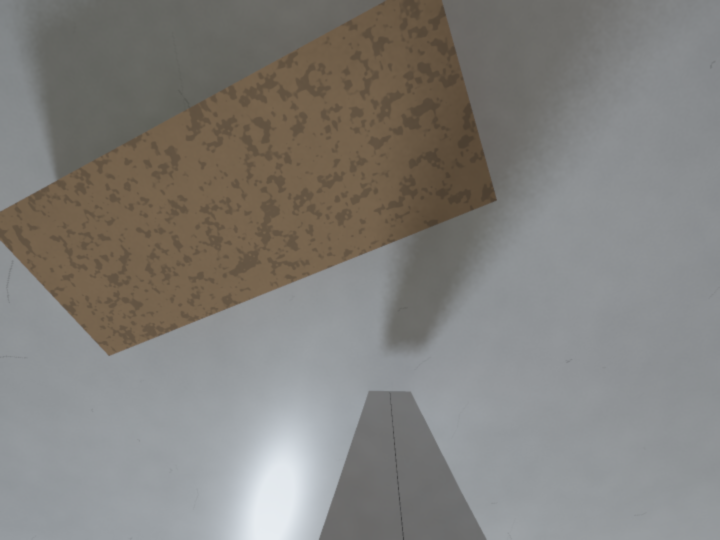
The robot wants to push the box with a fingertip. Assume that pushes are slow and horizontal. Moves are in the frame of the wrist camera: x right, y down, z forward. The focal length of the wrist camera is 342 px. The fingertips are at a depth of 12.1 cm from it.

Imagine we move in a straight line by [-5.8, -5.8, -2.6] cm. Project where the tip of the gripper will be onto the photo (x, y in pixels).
[185, 223]

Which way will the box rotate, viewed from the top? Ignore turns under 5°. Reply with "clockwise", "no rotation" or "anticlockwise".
clockwise
